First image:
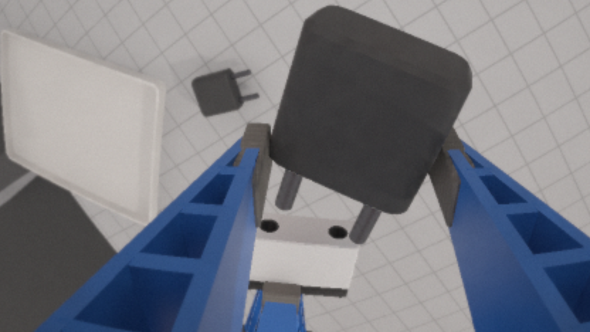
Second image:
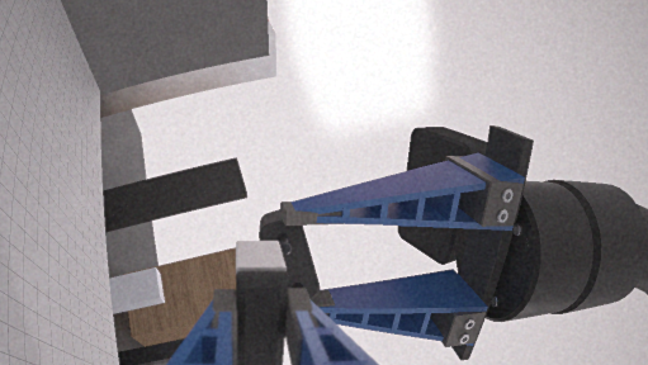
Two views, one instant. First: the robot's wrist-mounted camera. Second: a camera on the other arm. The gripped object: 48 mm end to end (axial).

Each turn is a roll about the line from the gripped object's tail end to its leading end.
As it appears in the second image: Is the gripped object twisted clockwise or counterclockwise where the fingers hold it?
Counterclockwise
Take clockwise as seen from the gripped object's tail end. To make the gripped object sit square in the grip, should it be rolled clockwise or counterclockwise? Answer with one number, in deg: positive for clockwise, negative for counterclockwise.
-18
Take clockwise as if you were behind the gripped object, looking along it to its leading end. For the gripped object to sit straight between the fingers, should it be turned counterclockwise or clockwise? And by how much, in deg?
18° counterclockwise
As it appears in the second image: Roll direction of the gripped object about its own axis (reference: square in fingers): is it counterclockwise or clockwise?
Counterclockwise
